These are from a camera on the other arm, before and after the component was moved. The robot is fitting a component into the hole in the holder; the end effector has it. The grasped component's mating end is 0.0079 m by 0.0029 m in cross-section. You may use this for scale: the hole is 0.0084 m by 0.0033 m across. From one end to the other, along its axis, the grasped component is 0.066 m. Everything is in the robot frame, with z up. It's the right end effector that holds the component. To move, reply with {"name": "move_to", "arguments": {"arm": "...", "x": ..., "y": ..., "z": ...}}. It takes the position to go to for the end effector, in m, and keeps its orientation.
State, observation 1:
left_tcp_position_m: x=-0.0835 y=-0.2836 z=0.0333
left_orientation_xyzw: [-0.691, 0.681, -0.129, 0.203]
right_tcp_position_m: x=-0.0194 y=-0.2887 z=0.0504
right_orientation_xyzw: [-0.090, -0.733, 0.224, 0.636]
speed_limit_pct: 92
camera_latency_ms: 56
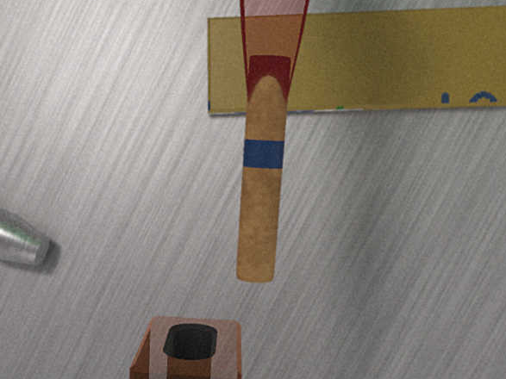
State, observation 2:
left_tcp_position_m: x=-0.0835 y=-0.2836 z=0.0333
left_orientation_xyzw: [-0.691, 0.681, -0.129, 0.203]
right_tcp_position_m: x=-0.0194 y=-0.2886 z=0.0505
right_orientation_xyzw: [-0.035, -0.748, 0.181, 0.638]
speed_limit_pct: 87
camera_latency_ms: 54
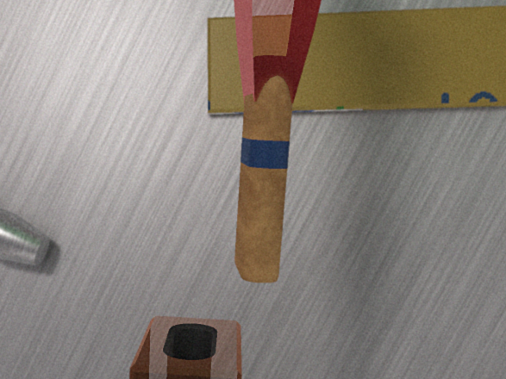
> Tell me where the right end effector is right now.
x=-0.0194 y=-0.2886 z=0.0505
